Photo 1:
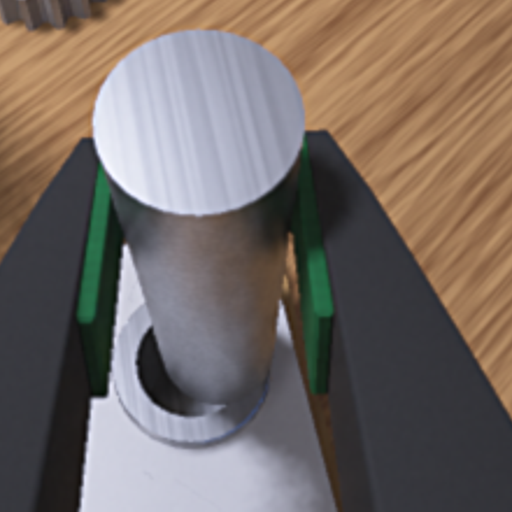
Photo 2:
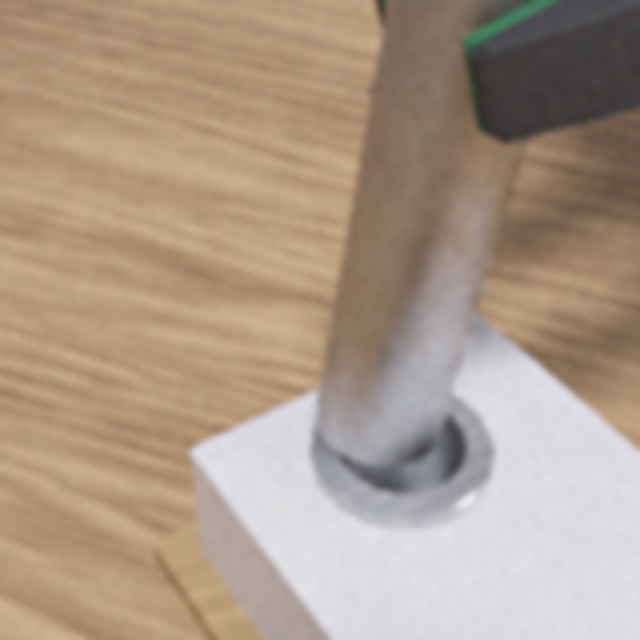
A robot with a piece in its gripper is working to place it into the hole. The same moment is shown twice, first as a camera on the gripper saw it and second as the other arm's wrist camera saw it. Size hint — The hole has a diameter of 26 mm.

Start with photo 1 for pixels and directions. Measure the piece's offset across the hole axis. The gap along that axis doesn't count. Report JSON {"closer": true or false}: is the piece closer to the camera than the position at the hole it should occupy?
{"closer": false}
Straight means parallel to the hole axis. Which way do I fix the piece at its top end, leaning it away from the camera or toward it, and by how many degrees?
Away from the camera, 7°
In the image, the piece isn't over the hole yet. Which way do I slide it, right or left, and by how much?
Left, 6 mm
